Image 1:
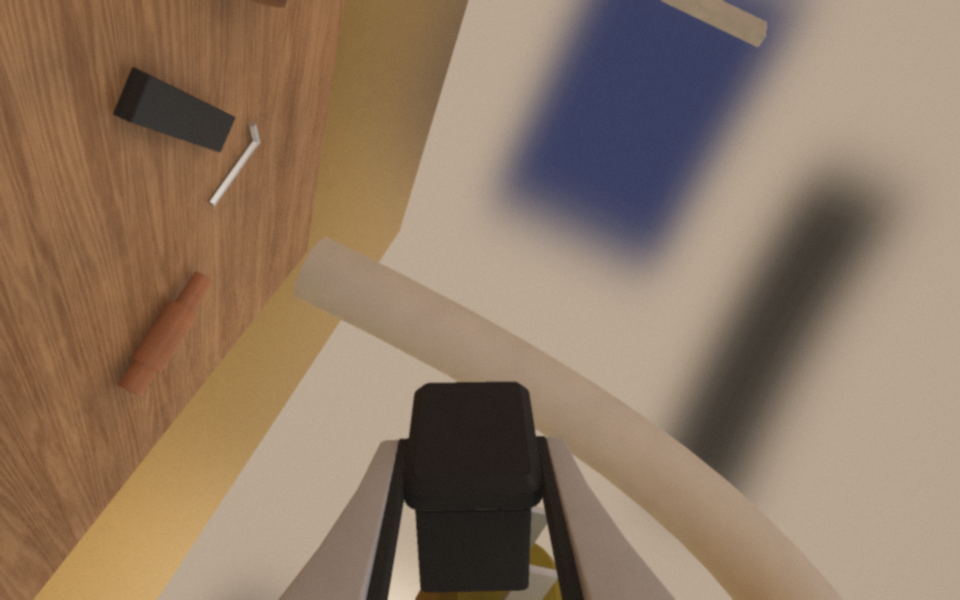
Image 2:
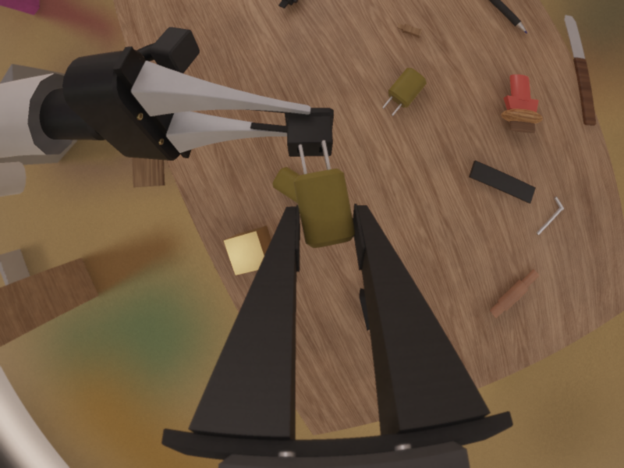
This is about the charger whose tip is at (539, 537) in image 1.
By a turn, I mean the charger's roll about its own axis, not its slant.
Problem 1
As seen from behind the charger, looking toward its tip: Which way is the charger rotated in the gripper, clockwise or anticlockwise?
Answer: Clockwise
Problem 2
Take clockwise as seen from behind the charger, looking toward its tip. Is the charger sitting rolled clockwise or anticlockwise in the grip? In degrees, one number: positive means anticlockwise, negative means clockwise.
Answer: -1.7
